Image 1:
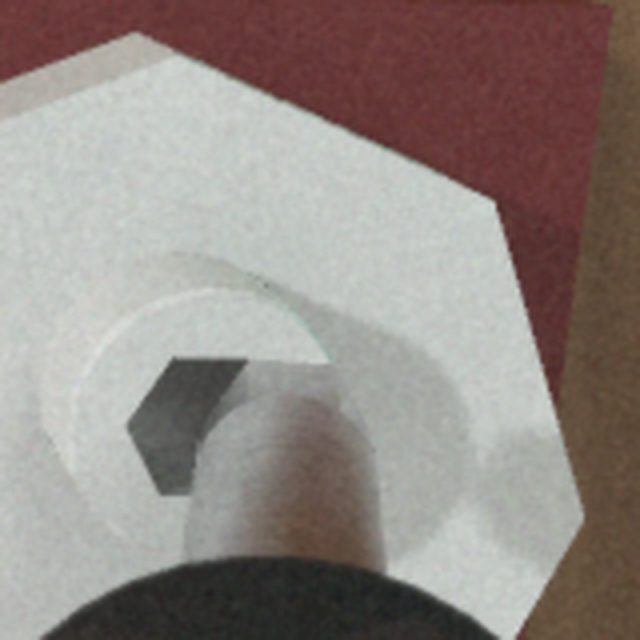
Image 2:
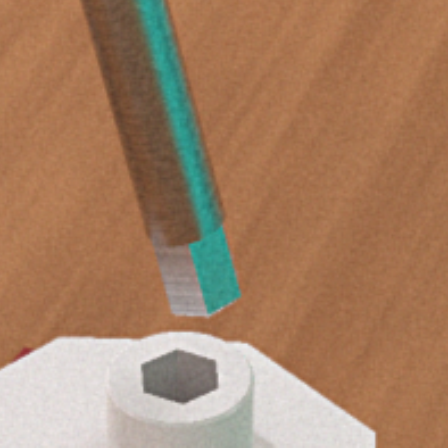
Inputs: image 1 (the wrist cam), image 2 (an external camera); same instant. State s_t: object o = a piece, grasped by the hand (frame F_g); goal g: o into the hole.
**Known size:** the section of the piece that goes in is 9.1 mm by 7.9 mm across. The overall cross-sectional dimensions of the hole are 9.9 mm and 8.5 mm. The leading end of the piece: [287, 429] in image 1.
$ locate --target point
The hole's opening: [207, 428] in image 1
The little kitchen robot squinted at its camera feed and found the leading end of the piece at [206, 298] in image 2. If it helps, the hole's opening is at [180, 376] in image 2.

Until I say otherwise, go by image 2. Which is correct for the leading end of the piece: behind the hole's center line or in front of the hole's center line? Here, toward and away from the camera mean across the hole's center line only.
behind

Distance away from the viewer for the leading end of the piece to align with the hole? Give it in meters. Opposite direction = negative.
-0.0016

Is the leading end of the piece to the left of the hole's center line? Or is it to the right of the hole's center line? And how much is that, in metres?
0.0029 m right

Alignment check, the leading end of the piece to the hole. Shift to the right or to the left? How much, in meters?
0.0029 m left

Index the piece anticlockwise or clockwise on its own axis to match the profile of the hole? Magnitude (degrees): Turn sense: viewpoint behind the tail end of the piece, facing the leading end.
1° clockwise

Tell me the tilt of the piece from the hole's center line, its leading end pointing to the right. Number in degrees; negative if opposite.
14

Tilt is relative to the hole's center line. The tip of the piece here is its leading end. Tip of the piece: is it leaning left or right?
Right.

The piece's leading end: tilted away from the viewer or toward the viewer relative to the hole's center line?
toward

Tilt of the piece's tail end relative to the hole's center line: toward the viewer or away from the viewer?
away

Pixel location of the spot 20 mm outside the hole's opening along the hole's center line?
[180, 233]

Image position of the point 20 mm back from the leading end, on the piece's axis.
[164, 146]

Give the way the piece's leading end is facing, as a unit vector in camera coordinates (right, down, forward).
[0.20, 0.89, 0.41]

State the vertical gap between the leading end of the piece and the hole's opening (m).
0.0098

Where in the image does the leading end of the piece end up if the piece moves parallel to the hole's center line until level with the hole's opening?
[206, 367]

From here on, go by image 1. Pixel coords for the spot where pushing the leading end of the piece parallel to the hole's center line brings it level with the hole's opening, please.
[245, 384]

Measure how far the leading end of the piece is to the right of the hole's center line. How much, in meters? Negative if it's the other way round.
0.0020

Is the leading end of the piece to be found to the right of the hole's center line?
yes
